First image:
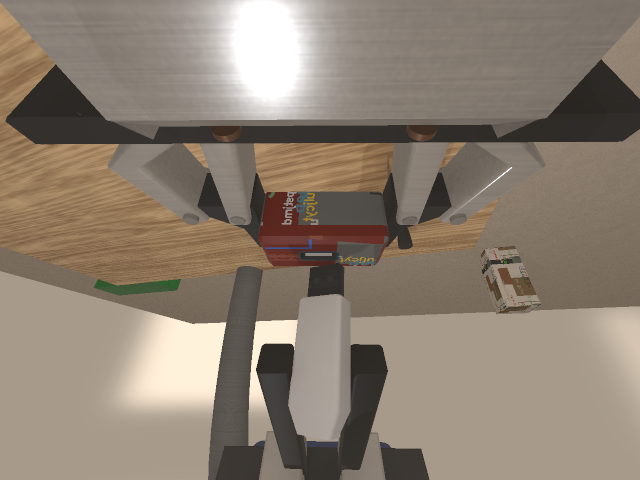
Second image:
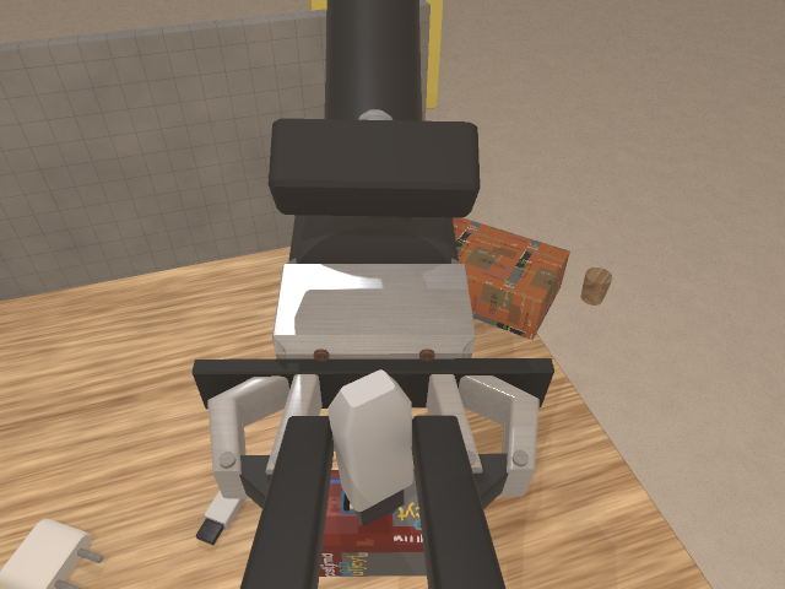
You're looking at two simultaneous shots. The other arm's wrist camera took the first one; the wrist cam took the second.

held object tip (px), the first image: (327, 267)
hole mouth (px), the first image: (318, 256)
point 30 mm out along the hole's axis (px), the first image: (317, 347)
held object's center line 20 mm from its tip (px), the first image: (323, 324)
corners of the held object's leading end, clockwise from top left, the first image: (309, 267), (339, 262), (344, 267), (315, 272)
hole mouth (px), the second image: (368, 501)
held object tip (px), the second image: (380, 508)
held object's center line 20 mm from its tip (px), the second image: (375, 465)
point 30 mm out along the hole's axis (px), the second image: (367, 435)
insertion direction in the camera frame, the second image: [-0.01, 0.73, 0.69]
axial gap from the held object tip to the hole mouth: 2.8 mm
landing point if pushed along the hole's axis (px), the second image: (379, 514)
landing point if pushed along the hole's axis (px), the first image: (327, 260)
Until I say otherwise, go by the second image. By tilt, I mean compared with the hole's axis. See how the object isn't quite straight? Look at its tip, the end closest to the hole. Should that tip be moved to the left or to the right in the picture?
Left
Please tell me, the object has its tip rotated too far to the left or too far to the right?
Too far to the right.
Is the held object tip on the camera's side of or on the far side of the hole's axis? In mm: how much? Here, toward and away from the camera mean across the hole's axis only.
3.5 mm to the camera's side
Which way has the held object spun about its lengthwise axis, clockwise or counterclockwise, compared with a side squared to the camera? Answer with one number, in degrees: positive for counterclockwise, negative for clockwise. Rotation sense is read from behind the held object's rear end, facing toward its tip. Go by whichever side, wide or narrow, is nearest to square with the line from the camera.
24
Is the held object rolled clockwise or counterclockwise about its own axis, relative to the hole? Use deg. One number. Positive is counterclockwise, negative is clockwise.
28
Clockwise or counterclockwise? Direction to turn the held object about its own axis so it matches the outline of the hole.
clockwise
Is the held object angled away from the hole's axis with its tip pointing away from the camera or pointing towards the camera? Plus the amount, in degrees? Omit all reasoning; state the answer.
1° towards
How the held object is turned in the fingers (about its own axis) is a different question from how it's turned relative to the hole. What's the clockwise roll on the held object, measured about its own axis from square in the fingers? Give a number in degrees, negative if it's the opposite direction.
-28
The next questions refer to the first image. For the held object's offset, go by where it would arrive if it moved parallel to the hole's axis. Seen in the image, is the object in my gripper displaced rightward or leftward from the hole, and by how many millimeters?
Rightward, 3.0 mm
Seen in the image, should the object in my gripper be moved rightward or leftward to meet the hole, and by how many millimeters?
Leftward, 3.0 mm
